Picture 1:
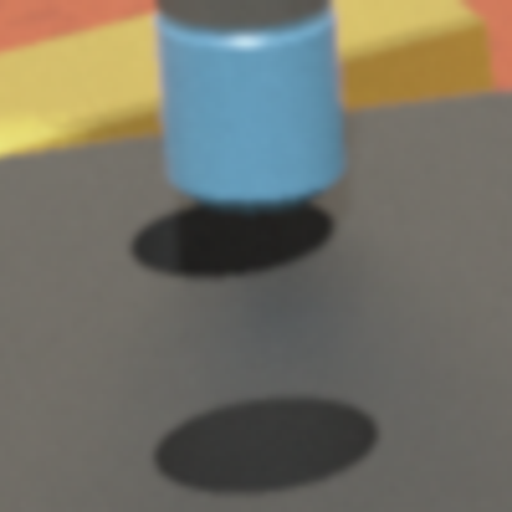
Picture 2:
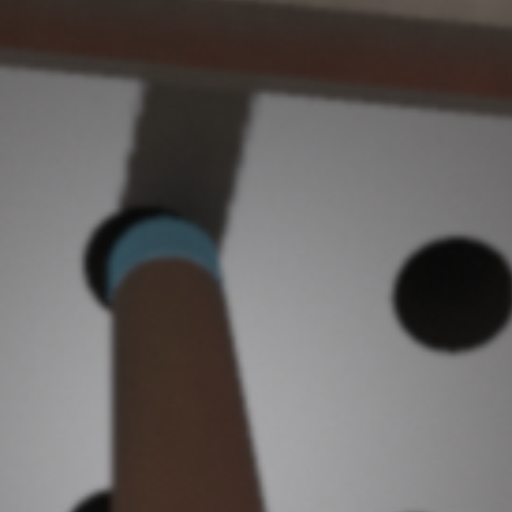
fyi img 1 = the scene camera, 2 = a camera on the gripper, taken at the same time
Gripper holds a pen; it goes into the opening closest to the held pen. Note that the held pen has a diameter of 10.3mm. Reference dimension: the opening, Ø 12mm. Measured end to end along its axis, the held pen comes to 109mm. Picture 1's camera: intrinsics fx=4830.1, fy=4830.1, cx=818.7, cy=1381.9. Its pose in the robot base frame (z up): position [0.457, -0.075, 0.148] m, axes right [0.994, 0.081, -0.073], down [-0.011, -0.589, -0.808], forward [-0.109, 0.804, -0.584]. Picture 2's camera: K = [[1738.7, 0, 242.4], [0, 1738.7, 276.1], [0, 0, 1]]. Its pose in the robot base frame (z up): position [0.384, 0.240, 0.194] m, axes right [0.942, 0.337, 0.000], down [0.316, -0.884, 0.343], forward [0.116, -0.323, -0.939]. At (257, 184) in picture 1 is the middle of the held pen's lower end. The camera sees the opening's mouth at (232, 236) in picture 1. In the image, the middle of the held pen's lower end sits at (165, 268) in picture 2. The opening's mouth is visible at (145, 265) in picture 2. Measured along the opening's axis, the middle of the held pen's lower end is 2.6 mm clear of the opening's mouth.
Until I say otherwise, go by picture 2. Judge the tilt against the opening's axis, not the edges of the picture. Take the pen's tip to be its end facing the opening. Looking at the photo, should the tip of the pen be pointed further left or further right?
It should be pointed further right.

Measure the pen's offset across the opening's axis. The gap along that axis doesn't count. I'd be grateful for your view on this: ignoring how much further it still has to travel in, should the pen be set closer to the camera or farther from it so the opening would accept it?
farther

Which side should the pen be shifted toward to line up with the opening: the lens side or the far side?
the far side

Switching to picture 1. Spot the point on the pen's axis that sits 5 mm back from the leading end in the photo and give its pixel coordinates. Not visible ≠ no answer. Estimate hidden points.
(251, 100)

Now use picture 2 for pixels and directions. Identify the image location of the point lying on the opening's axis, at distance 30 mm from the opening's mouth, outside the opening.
(125, 396)

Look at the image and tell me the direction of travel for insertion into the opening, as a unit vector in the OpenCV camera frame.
[0.00, -0.34, 0.94]

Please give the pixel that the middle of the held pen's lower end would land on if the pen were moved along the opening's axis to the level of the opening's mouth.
(166, 259)

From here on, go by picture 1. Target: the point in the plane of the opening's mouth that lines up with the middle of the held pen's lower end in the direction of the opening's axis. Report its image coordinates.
(263, 227)

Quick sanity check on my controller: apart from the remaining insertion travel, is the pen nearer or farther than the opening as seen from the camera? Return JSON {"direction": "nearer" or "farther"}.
{"direction": "farther"}

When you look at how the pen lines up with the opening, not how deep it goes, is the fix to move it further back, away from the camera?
No
